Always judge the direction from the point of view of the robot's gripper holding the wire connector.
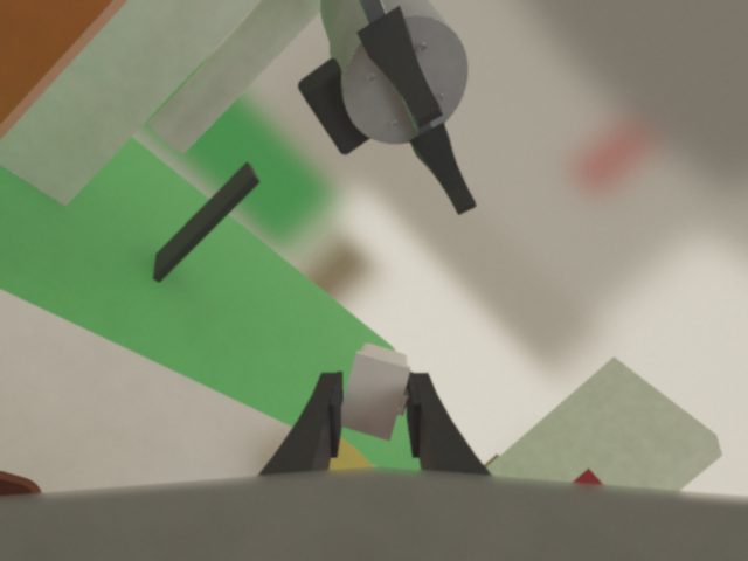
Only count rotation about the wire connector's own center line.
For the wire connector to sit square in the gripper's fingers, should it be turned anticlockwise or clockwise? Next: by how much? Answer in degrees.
Anticlockwise, 15 degrees

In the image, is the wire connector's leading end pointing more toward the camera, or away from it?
Away
